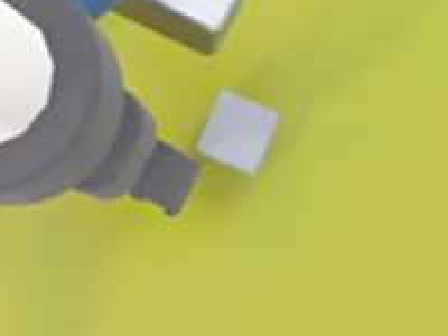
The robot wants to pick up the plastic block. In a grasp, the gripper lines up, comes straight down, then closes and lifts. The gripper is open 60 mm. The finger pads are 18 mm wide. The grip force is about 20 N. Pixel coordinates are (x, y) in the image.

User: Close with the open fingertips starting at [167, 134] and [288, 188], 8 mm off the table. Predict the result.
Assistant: It's held firmly, and lifts cleanly.
